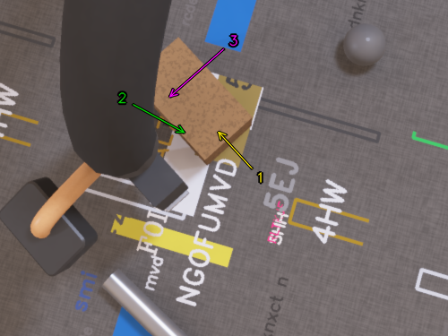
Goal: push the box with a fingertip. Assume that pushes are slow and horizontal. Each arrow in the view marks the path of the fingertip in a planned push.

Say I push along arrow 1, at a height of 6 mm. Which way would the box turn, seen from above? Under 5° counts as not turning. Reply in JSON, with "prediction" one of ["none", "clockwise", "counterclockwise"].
{"prediction": "none"}
